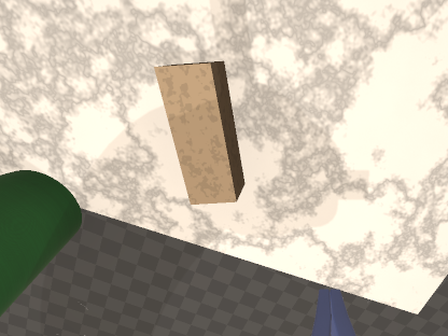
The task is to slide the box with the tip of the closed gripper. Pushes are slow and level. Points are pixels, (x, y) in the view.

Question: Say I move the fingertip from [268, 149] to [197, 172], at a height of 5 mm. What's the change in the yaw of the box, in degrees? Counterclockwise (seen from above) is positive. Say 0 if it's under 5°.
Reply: -45
